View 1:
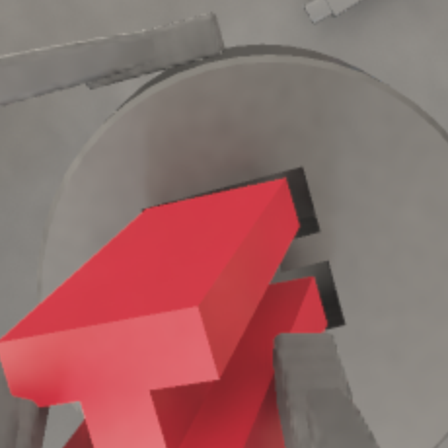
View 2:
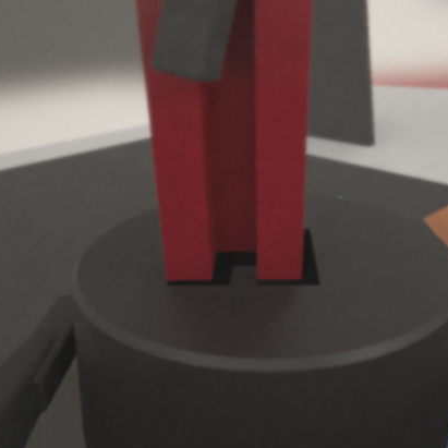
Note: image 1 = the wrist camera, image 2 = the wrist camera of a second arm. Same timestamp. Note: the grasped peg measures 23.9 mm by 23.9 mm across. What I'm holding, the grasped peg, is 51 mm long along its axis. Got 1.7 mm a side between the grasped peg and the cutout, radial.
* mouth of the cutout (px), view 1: [243, 267]
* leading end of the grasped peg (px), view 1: [234, 265]
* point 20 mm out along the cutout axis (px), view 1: [246, 310]
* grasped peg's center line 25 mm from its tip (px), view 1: [191, 330]
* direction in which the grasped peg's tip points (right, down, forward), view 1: [0.27, -0.13, 0.96]
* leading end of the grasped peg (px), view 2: [238, 238]
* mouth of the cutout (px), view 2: [247, 253]
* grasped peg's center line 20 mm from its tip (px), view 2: [235, 148]
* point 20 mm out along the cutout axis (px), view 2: [247, 157]
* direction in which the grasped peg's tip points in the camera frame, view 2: [-0.02, 0.90, 0.44]
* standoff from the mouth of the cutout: 3.6 mm
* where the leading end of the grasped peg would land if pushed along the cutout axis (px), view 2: [238, 255]
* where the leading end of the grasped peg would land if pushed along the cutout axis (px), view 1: [234, 258]
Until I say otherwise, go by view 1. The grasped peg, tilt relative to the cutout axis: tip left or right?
right
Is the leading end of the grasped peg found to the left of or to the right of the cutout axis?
left
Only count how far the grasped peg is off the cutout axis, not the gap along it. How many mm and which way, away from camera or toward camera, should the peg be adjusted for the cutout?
1.5 mm away from the camera.
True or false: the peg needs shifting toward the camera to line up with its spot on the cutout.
False
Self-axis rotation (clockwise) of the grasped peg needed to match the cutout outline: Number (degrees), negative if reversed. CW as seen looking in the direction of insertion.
1
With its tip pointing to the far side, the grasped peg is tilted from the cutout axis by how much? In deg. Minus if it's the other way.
-3
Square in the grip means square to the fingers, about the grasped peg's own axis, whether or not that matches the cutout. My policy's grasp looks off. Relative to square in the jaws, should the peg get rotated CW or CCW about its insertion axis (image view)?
CW
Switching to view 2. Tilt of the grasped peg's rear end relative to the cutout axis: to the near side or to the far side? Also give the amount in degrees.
14° to the near side
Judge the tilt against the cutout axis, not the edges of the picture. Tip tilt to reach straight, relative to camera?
14° toward the camera.
